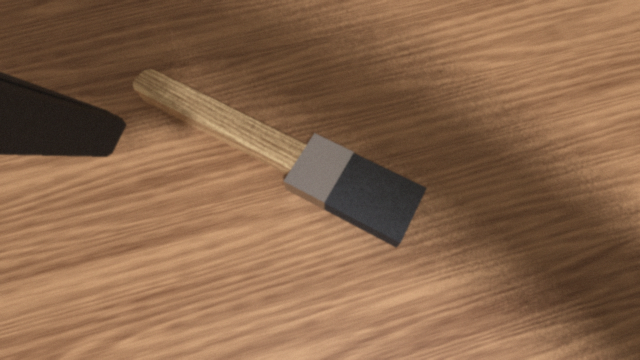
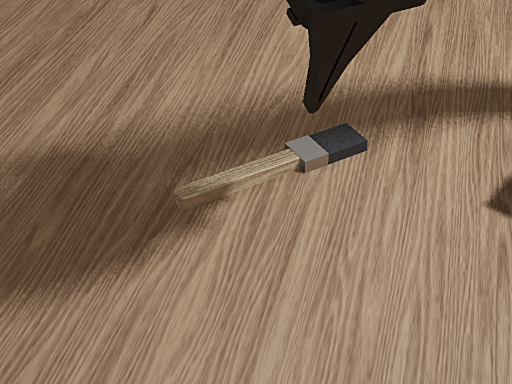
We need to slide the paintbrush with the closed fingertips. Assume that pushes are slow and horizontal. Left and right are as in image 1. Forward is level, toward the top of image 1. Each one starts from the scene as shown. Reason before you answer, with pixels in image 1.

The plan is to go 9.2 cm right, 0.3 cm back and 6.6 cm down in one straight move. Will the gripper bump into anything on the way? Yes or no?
Path of the gripper's tip: [111, 134] to [385, 210]
Height above the table: 10.1 cm to 3.5 cm
Nothing is in the way.
Answer: No

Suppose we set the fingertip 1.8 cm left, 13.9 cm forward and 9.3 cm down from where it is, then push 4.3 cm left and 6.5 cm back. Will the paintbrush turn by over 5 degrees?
Center of mass: [285, 154]
Path: [206, 30] to [126, 109]
Looking along the push, its line passes 10.3 cm right of the center of mass.
Pushing on the right turns it counterclockwise.
Answer: Yes.

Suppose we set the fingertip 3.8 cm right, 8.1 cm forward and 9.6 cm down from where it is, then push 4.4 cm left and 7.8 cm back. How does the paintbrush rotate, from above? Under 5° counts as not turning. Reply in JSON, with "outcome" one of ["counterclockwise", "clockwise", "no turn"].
Center of mass: [285, 154]
Path: [284, 99] to [200, 217]
Looking along the push, its line passes 2.1 cm right of the center of mass.
Pushing on the right turns it counterclockwise.
Answer: {"outcome": "counterclockwise"}

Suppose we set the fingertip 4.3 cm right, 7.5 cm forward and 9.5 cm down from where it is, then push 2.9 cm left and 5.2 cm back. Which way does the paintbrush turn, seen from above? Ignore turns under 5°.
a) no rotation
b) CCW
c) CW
Center of mass: [285, 154]
Path: [290, 106] to [238, 182]
Looking along the push, its line passes 1.5 cm right of the center of mass.
Pushing on the right turns it counterclockwise.
Answer: b

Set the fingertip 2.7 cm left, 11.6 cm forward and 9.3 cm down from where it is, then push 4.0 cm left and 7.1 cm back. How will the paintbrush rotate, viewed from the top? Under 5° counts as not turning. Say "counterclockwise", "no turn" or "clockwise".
Center of mass: [285, 154]
Path: [189, 55] to [105, 149]
Looking along the push, its line passes 9.6 cm right of the center of mass.
Pushing on the right turns it counterclockwise.
Answer: counterclockwise
